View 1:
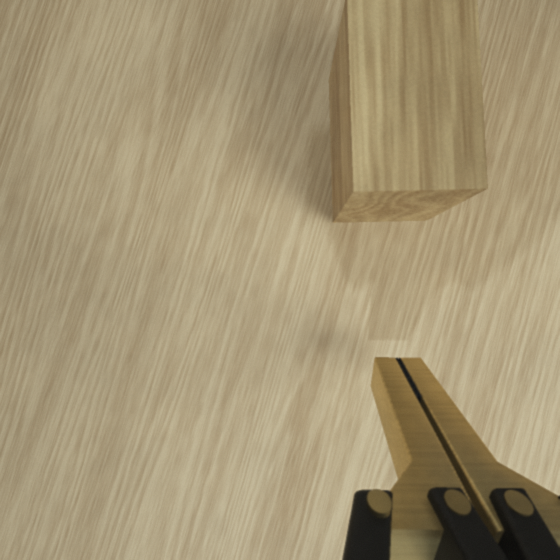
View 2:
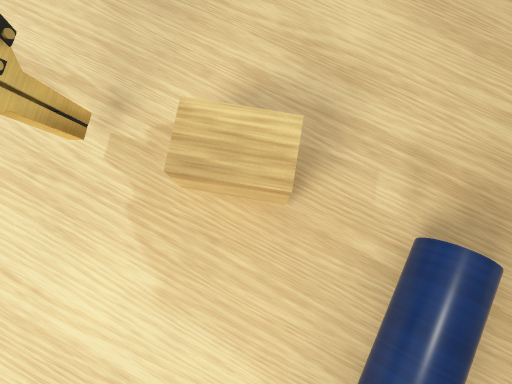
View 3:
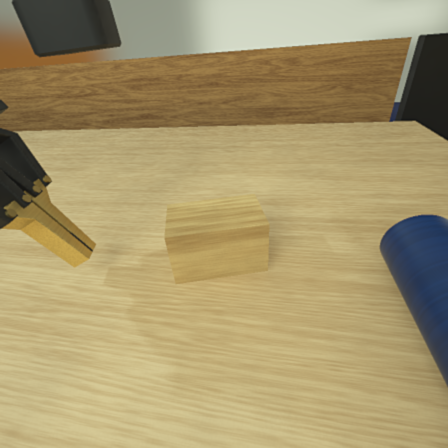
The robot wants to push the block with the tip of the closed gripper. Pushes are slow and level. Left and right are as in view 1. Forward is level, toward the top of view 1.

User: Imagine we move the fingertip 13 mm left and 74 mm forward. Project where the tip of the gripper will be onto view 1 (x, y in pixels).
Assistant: (354, 167)

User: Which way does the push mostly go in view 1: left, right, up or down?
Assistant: up

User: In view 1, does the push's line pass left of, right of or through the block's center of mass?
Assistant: Left of it

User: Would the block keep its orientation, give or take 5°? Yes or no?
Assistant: No
